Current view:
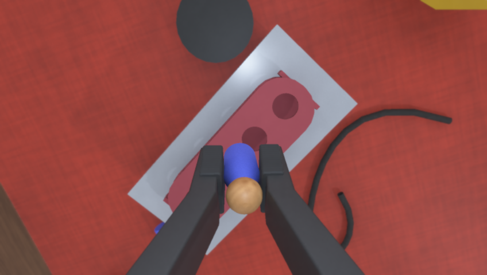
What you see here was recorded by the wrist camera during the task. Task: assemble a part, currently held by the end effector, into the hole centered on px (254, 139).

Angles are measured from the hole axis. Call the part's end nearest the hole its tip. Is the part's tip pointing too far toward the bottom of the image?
No
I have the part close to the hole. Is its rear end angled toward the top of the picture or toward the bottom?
Bottom
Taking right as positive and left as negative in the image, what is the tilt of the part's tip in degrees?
-3°
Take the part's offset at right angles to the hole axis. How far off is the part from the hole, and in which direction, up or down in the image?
5.2 mm up
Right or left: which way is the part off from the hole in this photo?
It's off to the left.
